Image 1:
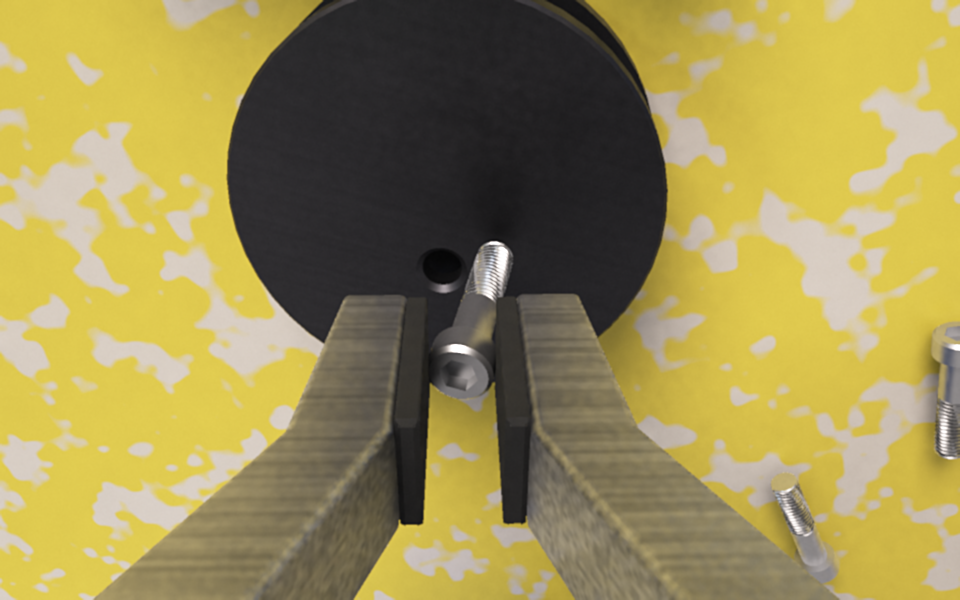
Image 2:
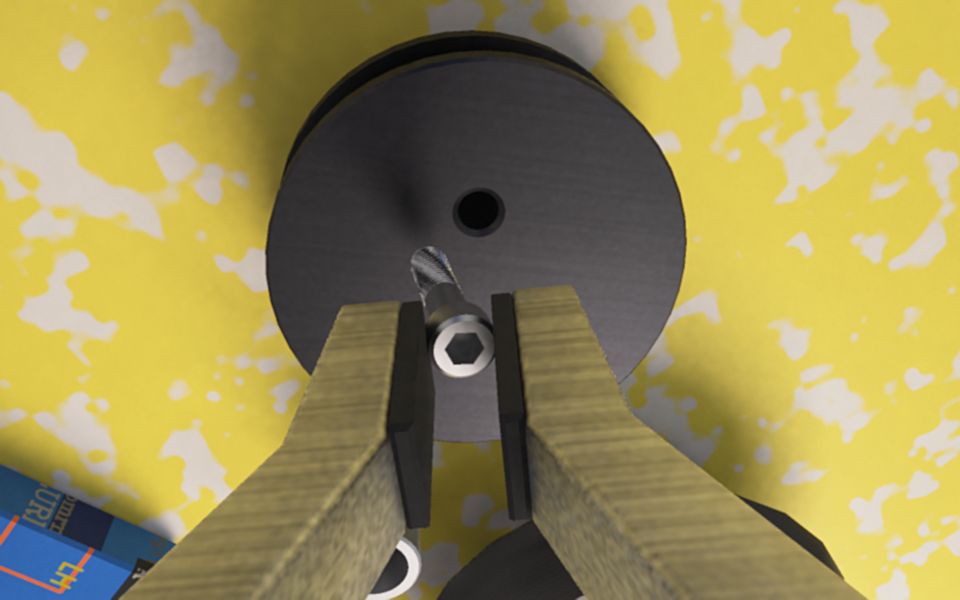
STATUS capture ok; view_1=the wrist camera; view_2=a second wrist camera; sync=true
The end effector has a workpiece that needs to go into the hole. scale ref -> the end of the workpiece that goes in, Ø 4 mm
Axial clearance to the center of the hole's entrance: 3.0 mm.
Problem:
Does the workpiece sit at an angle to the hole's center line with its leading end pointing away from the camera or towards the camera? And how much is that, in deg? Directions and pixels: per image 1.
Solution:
3.2° towards

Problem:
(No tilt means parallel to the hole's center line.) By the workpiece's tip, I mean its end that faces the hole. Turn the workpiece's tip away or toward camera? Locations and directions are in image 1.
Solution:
away

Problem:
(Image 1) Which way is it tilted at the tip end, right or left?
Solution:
right

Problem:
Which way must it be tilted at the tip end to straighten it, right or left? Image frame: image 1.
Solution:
left

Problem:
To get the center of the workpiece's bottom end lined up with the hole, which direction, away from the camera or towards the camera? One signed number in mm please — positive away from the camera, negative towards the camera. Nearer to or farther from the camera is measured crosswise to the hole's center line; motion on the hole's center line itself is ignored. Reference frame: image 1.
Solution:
+5

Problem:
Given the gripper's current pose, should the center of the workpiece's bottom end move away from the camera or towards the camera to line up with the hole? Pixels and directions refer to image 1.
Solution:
Away
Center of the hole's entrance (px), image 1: (441, 270)
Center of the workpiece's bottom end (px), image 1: (495, 256)
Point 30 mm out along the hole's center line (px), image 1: (402, 448)
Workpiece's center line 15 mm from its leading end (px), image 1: (469, 338)
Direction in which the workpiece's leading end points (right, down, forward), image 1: [0.18, -0.56, 0.81]
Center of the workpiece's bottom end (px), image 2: (428, 262)
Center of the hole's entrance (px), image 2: (478, 212)
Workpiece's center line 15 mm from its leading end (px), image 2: (453, 321)
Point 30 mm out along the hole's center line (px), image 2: (520, 352)
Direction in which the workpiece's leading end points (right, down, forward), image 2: [-0.21, -0.41, 0.89]
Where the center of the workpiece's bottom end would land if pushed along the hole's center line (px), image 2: (426, 251)
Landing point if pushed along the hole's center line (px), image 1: (497, 243)
